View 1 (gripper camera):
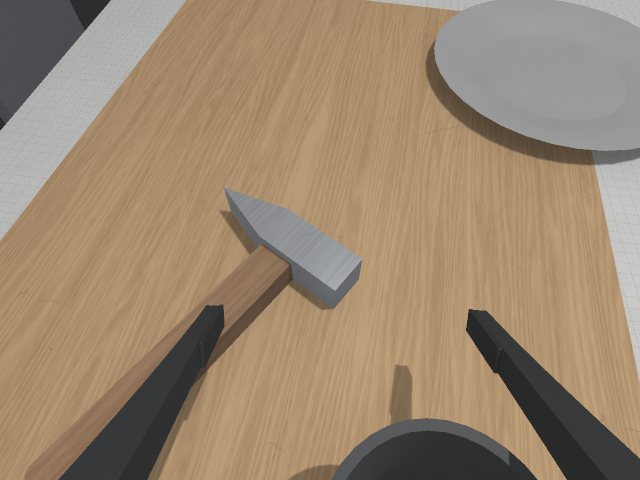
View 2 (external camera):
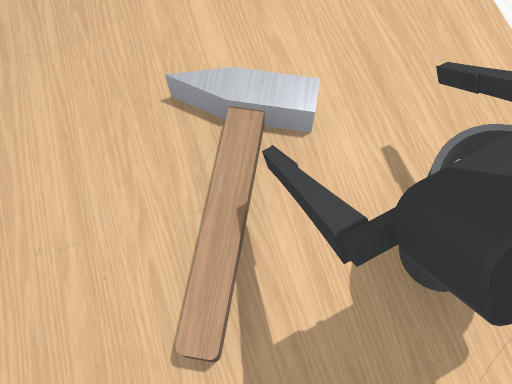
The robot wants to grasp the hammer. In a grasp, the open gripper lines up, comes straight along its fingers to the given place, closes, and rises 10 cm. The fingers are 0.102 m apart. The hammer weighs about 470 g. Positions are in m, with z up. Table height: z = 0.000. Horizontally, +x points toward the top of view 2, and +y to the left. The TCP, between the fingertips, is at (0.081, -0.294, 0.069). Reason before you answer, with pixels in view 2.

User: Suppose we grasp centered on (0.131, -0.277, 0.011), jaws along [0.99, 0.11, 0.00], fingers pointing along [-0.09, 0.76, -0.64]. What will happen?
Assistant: Open fingertips: (301, 37) and (325, 162)
Their height above the table: 0.011 m
Way in: clear.
The fingers overlap it by 0.008 m from their tips.
They meet a corner or a slope.
That's too steep for friction to hold.
Answer: It slips out as the fingers close.
